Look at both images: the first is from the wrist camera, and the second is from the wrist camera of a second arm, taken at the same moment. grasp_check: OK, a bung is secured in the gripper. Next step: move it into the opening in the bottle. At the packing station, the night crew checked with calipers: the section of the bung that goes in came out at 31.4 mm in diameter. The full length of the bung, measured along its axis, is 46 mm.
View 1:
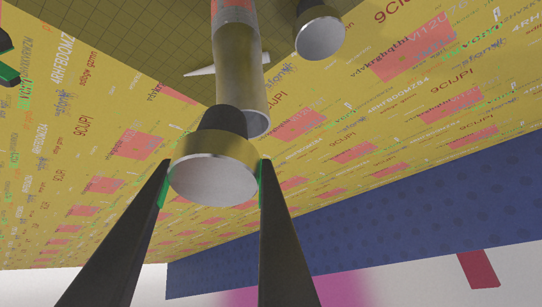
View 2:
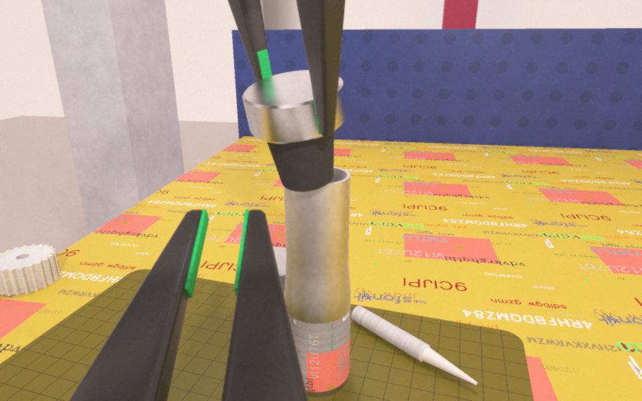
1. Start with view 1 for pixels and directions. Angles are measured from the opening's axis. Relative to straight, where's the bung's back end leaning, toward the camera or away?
It's leaning toward the camera.

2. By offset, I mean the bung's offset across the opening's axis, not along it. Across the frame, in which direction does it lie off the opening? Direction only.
left

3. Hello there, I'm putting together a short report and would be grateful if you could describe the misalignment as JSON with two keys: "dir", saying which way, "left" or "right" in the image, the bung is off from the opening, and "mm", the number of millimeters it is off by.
{"dir": "left", "mm": 11.8}

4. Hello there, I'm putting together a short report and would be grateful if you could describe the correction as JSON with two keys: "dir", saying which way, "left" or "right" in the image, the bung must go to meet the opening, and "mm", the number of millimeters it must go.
{"dir": "right", "mm": 11.8}

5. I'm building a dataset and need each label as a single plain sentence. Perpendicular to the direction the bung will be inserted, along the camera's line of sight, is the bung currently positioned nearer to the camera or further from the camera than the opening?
It is positioned nearer to the camera.

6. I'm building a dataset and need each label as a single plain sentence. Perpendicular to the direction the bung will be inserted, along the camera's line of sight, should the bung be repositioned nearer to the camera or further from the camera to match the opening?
It should be repositioned further from the camera.

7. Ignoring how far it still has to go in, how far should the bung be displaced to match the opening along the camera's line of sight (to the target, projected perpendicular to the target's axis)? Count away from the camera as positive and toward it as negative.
+11.6 mm

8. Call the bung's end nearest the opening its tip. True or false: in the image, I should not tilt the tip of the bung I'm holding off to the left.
False
